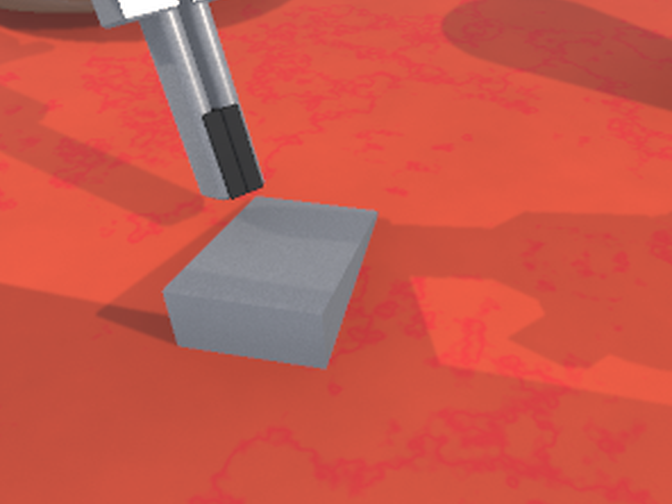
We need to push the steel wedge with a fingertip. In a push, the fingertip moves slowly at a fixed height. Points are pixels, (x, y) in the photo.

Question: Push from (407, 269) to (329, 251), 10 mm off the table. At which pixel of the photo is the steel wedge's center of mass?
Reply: (276, 277)

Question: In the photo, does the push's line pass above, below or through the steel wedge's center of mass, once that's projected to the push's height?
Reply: Above it

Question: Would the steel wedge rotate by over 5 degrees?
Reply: Yes.
